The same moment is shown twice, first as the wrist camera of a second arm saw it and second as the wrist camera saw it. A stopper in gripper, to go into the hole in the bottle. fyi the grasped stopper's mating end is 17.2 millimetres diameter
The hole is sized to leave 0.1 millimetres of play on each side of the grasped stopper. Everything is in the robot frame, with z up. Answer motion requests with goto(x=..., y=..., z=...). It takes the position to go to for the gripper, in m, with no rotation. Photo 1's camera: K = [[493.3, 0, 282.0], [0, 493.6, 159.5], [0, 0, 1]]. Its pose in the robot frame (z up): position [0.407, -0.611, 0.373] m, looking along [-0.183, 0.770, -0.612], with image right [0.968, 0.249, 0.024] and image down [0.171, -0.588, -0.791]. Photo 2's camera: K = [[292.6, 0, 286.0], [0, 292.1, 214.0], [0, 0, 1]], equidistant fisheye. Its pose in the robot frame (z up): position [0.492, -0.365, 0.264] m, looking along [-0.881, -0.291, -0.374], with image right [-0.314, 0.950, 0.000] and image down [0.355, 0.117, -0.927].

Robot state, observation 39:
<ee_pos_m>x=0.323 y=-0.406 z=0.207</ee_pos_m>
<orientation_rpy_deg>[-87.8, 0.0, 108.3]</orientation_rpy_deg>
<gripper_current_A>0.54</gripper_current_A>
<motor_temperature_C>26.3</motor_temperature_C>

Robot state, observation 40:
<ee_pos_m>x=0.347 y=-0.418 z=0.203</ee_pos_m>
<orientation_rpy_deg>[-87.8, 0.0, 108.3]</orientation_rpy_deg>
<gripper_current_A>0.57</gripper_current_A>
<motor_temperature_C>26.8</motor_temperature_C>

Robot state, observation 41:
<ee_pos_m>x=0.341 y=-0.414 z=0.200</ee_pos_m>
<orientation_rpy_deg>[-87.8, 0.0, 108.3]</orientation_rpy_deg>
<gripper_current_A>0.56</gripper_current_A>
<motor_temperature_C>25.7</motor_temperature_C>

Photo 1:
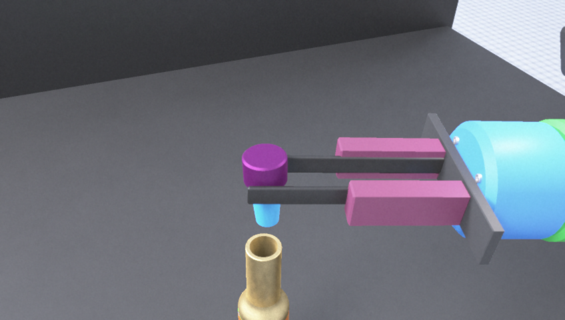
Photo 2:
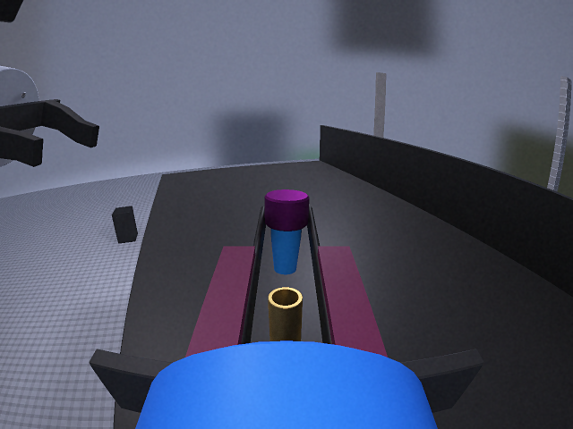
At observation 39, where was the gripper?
x=0.323 y=-0.406 z=0.207
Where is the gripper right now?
x=0.341 y=-0.414 z=0.200
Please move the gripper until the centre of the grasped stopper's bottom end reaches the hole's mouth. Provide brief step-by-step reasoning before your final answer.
Now at x=0.341 y=-0.414 z=0.200
Move by x=-0.002 y=-0.001 z=-0.023
x: 0.341 - 0.002 = 0.339
y: -0.414 - 0.001 = -0.415
z: 0.200 - 0.023 = 0.177
So: goto(x=0.339, y=-0.415, z=0.177)
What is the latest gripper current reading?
0.56 A
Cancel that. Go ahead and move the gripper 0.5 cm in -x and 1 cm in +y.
goto(x=0.336, y=-0.404, z=0.200)
